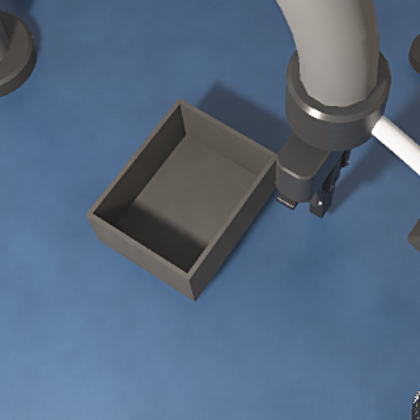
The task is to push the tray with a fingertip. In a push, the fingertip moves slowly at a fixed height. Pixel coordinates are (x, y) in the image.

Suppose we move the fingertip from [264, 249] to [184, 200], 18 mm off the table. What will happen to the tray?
It slides along with almost no turn.
